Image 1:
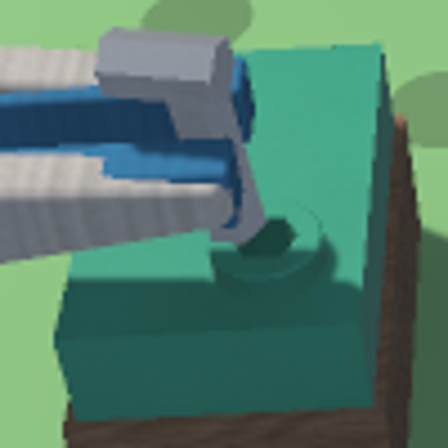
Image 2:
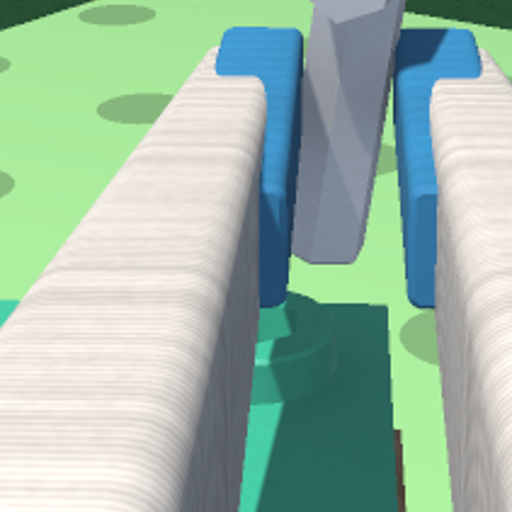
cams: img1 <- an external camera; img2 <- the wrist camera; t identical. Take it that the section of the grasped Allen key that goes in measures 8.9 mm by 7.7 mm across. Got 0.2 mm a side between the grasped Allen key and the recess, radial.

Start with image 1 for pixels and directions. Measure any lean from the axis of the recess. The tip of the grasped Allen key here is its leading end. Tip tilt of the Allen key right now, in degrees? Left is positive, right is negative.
-3°

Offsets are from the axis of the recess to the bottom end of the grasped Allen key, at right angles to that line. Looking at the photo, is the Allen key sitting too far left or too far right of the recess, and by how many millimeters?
Too far left, 3.4 mm

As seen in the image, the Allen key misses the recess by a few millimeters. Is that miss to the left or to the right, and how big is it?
To the left, 3.4 mm

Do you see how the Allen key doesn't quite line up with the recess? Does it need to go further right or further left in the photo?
It needs to go further right.

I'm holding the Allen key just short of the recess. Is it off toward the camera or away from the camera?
It's off toward the camera.

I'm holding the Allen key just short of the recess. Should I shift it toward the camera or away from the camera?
I should shift it away from the camera.

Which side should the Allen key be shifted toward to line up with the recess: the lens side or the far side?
the far side

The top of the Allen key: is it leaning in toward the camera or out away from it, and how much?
In toward the camera, 8 degrees

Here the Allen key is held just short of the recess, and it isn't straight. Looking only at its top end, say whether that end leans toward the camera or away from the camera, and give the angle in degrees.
Toward the camera, 8°

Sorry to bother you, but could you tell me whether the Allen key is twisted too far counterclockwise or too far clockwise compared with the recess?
Clockwise

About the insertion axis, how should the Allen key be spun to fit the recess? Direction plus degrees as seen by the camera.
CCW 12°
